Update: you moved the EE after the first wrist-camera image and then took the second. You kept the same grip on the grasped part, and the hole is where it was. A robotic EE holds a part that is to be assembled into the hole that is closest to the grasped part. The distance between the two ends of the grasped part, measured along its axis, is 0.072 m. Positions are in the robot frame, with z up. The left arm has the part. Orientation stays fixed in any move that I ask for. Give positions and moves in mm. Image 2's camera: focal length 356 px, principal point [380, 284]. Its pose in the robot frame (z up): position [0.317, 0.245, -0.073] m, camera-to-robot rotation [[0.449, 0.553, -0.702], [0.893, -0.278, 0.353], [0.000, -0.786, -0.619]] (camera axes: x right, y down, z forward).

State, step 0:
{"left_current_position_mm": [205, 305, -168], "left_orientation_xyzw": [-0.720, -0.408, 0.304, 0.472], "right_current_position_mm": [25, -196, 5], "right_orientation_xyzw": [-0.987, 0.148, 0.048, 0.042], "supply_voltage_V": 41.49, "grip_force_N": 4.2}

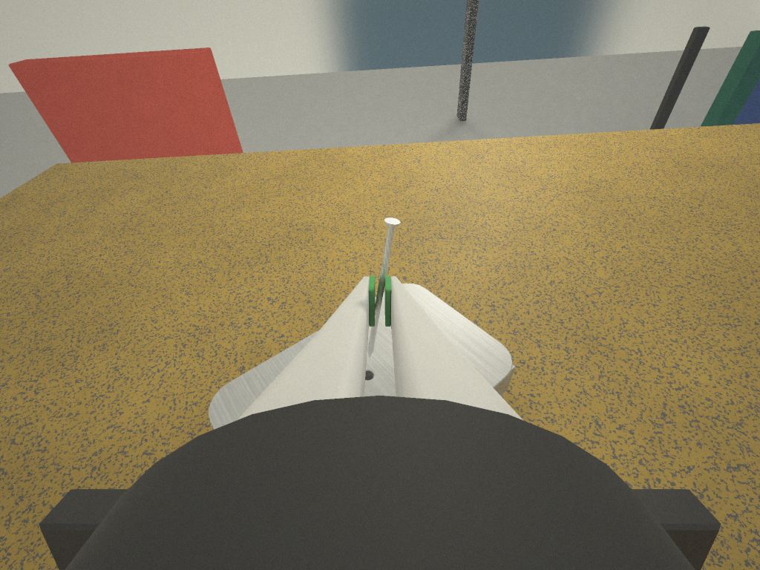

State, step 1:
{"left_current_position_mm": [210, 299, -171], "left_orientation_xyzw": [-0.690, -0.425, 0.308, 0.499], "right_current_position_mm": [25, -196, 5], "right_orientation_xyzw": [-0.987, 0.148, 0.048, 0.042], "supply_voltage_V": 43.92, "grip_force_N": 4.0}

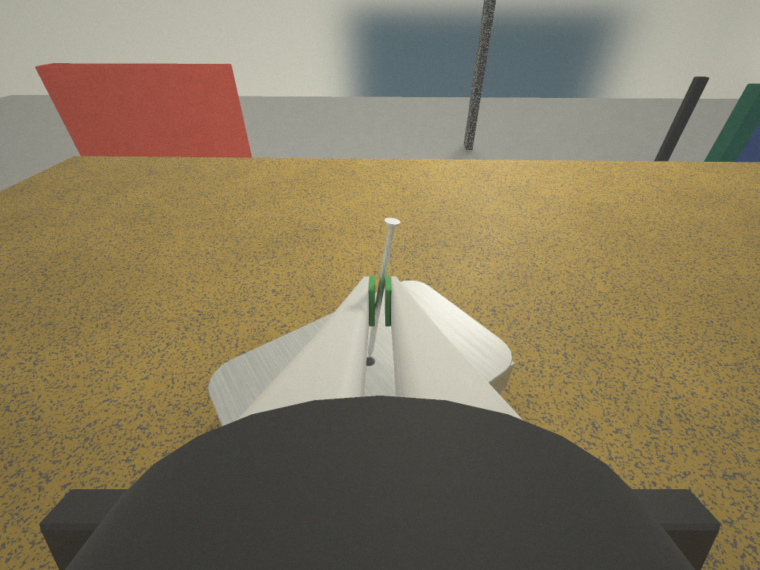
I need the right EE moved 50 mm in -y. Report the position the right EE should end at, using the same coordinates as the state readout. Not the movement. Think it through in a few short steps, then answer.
Now at [25, -196, 5]
Move by [0, -50, 0]
x: 25 + 0 = 25
y: -196 - 50 = -246
z: 5 + 0 = 5
Answer: [25, -246, 5]
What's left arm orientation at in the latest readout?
[-0.690, -0.425, 0.308, 0.499]
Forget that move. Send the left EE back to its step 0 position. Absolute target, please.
[205, 305, -168]
